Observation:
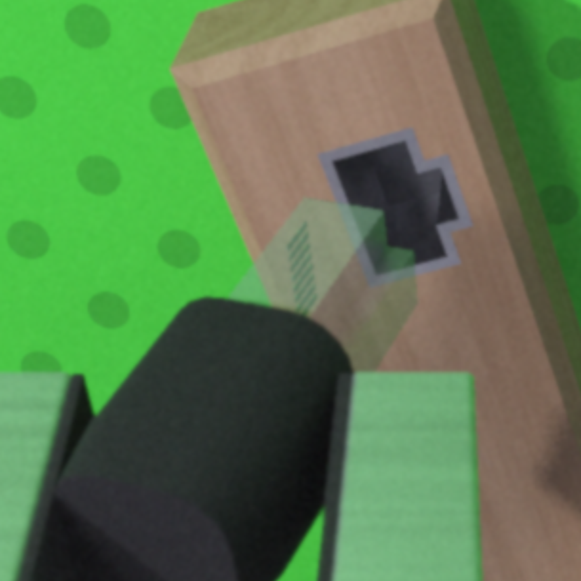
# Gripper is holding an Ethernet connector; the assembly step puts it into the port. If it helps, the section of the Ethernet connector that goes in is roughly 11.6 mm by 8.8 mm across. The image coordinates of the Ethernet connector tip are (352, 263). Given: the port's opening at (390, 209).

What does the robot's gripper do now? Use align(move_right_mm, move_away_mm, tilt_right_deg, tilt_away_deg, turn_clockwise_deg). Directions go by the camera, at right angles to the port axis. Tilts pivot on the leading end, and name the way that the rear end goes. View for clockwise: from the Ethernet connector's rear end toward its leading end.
align(2.3, 4.3, 16, -13, -17)

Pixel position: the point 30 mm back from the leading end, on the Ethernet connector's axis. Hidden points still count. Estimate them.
(176, 517)

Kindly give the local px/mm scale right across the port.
11.1

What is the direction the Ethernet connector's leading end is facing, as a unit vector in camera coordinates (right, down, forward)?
[0.32, -0.64, 0.70]

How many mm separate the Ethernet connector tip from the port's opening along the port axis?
20.0 mm

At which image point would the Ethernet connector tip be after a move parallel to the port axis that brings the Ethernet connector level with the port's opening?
(372, 161)

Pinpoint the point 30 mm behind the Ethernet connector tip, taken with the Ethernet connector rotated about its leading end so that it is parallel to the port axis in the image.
(310, 475)

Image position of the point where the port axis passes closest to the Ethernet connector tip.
(372, 316)
